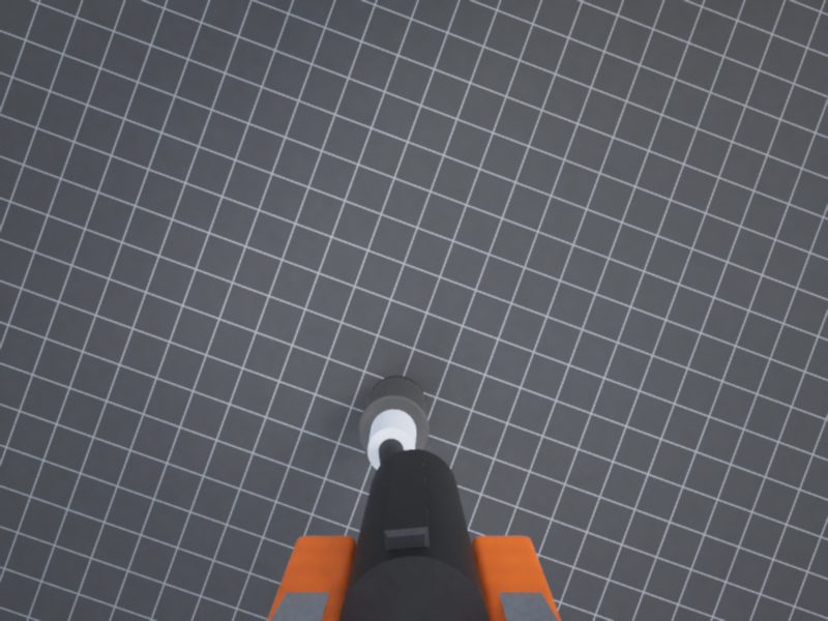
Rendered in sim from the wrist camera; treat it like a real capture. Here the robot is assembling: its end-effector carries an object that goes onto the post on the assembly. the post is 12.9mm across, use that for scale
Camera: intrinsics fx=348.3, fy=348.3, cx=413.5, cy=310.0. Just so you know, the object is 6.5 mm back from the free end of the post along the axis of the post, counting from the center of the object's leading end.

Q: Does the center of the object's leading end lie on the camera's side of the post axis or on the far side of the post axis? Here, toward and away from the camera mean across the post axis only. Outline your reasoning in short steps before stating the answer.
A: Leading end at [414, 491], post at [389, 467]
Gap along the axis ≈ 6.5 mm
Pushed straight on, it lands at [413, 475]
Its miss has a component of 7.4 px away from the camera
Scale that way ≈ 4.48 px/mm
Offset = 7.4 / 4.48 = 1.7 mm
Final answer: Far side
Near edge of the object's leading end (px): [415, 448]
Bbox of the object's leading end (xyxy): [370, 448, 457, 534]
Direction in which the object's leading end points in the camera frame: [0.00, -0.01, 1.00]
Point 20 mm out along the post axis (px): [382, 523]
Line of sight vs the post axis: 25 deg
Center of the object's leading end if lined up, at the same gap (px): [387, 482]
